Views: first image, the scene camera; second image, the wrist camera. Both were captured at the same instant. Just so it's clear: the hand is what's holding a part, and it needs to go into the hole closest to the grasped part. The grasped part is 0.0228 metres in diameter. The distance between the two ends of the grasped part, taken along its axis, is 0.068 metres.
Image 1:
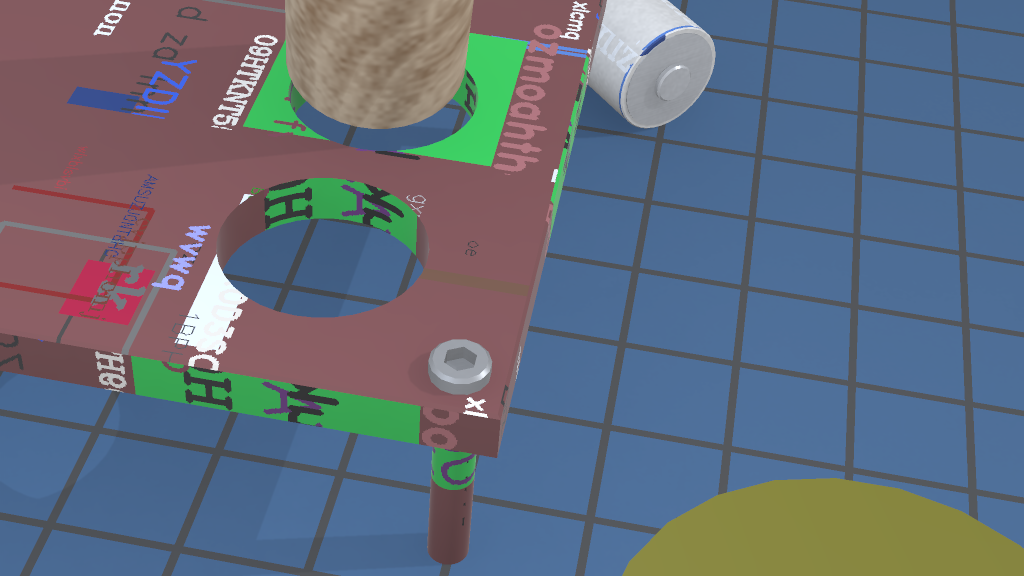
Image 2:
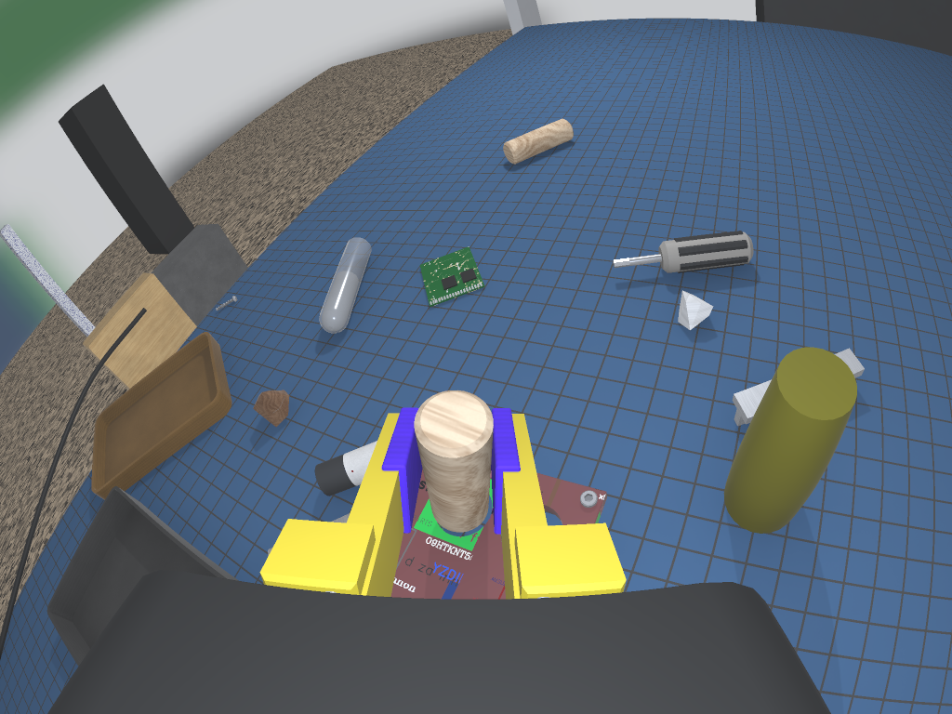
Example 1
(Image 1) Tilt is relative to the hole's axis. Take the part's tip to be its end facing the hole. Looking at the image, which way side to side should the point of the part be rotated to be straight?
Right
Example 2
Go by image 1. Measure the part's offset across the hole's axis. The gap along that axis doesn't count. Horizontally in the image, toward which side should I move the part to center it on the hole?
The right.
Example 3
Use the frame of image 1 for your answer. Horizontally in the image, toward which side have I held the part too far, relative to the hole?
The left.
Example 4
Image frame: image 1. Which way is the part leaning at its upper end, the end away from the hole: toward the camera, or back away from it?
Toward the camera
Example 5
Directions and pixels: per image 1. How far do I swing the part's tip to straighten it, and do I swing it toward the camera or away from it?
16°, toward the camera
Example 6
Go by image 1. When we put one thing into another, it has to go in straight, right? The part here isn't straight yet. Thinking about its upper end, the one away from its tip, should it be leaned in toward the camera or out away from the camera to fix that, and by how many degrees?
Out away from the camera, 16 degrees.
